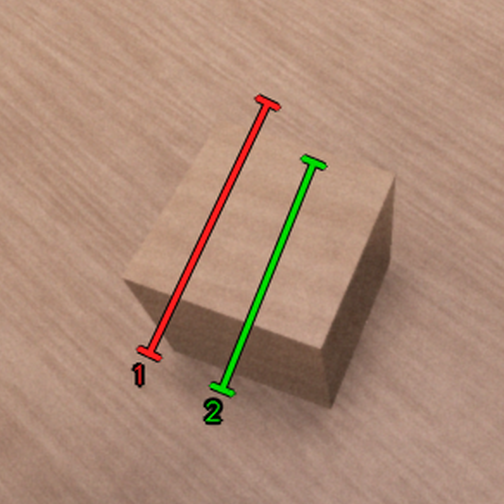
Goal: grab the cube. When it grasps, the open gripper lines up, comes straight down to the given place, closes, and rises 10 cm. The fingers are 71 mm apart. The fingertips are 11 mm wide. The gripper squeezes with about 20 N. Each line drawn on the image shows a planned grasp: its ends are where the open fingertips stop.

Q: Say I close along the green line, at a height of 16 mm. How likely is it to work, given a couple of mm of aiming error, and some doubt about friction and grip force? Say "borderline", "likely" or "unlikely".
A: likely
